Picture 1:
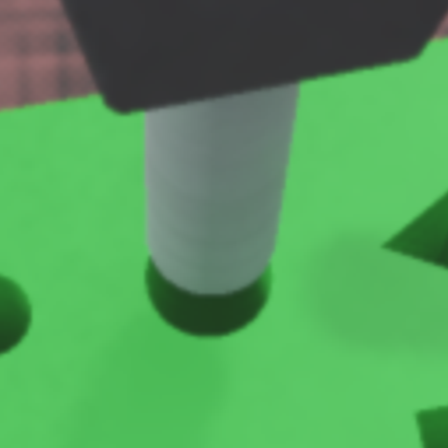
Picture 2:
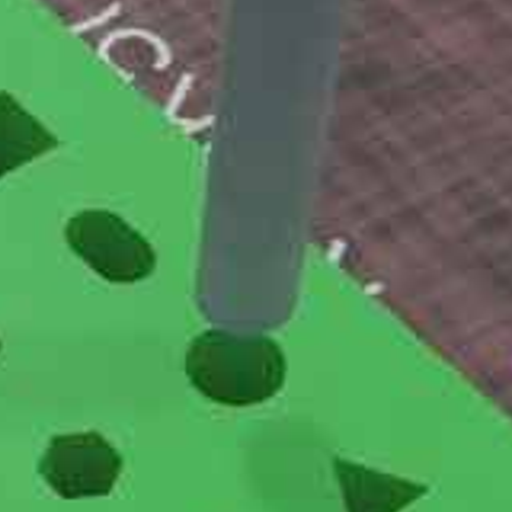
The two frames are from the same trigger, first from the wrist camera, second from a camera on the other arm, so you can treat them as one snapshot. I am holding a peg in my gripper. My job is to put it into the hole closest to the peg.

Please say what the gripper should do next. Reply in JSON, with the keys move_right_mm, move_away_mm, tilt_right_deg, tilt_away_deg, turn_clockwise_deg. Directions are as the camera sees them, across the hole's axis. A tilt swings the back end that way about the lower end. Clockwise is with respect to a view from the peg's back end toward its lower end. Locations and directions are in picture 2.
{"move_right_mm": 0.0, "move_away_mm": 0.0, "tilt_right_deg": 0, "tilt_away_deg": 0, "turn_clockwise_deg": 0}
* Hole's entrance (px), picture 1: [208, 276]
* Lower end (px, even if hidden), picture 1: [211, 234]
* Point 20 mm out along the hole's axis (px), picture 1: [215, 168]
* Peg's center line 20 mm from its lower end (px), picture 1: [220, 112]
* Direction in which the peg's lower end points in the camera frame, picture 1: [-0.05, 0.43, 0.90]
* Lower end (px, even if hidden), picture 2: [244, 298]
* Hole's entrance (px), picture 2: [235, 364]
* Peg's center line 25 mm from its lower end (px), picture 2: [278, 62]
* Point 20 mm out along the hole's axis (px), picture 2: [259, 197]
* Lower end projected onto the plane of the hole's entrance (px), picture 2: [235, 364]
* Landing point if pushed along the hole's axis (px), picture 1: [209, 276]
